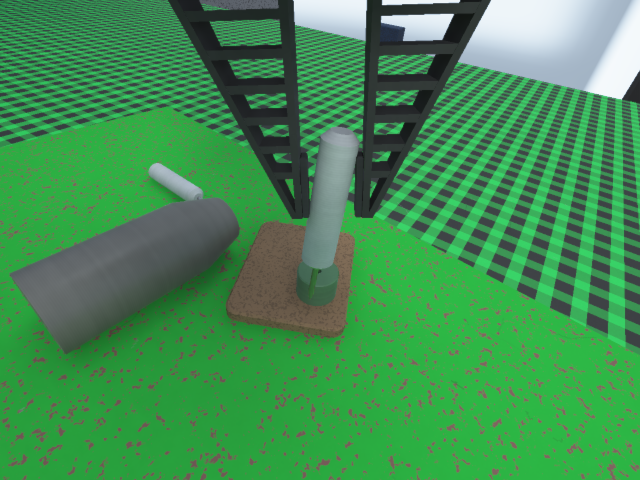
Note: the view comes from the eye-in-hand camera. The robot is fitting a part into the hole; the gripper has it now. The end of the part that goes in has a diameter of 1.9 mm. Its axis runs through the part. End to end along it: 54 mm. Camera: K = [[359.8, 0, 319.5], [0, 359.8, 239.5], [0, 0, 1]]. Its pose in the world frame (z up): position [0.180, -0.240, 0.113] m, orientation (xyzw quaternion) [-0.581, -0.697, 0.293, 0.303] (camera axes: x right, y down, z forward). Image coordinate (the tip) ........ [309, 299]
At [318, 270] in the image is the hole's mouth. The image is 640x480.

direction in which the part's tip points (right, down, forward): [-0.15, 0.81, 0.56]
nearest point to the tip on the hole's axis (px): [320, 254]
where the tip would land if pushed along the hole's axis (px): [308, 316]
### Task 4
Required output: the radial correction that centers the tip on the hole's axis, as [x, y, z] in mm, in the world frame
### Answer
[-21.7, 0.2, 0.0]
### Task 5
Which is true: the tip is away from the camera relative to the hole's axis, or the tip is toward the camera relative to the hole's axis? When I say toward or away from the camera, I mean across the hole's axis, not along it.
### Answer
toward
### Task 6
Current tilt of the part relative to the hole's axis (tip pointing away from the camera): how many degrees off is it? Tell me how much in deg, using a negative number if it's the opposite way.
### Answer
-6
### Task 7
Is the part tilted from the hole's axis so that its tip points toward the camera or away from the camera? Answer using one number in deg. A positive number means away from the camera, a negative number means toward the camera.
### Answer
-6
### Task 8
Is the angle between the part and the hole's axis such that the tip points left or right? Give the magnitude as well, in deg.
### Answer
left, 4 degrees
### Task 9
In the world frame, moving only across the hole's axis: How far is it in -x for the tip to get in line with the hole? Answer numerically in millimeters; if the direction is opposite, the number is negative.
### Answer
+22
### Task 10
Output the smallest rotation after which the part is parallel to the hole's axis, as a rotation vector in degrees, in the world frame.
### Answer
[3, 6, 0]
